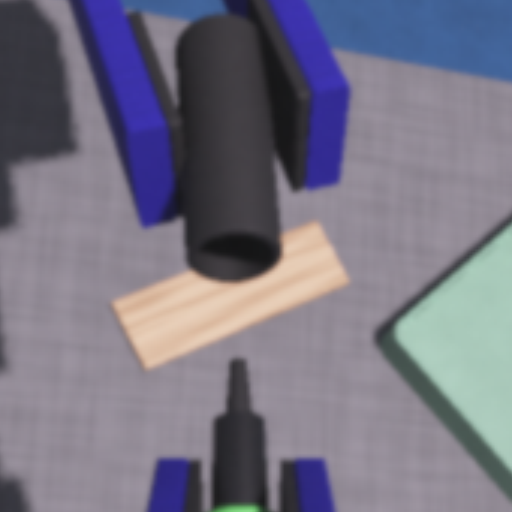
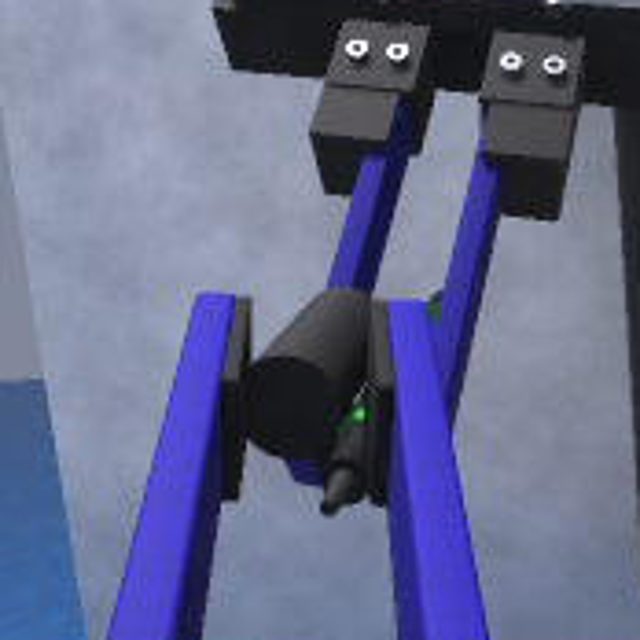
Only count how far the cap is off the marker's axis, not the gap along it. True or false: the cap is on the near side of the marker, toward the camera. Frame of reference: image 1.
True

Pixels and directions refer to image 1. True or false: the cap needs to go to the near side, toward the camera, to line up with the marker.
False

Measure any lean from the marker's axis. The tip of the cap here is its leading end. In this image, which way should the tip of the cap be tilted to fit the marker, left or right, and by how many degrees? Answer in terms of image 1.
Left, 3 degrees

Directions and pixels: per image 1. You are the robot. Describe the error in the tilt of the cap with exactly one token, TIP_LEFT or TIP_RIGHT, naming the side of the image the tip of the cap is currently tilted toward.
TIP_RIGHT
